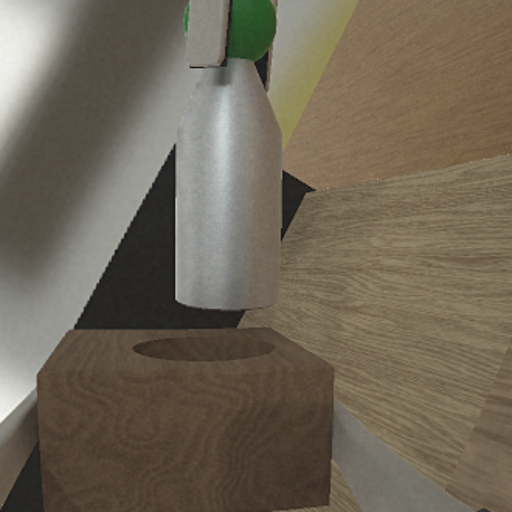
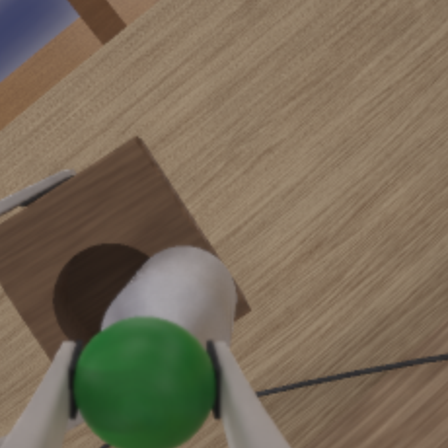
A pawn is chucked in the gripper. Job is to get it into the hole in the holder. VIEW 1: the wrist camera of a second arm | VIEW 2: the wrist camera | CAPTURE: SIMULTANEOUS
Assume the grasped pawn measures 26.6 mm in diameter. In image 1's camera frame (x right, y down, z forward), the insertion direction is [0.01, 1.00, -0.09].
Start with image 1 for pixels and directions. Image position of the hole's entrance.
(203, 347)

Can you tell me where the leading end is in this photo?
(227, 299)

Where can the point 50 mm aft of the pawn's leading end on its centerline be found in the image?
(229, 102)

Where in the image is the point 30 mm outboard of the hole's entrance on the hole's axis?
(202, 214)

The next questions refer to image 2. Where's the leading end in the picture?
(184, 296)

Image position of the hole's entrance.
(111, 301)

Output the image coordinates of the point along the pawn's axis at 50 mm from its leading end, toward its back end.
(160, 351)

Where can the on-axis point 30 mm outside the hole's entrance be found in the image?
(98, 322)

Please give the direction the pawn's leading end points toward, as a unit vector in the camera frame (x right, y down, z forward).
[0.08, 0.04, 1.00]

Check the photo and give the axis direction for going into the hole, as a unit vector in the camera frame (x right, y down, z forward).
[-0.01, 0.10, 1.00]

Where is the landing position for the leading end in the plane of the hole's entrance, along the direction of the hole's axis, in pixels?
(184, 291)

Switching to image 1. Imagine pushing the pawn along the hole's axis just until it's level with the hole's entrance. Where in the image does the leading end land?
(227, 334)

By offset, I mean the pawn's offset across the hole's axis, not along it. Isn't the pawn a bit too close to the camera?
No

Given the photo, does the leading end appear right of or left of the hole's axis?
right

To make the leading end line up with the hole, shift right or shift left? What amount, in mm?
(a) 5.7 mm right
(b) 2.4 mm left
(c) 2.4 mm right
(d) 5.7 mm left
d

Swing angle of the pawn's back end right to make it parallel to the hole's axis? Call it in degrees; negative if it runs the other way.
-1

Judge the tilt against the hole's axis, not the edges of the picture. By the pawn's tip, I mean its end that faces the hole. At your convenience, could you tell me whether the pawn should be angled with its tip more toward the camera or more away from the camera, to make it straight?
Toward

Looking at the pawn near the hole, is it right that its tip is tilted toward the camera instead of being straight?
No

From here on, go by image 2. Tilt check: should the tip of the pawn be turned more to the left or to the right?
left

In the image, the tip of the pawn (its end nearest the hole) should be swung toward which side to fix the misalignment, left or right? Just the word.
left
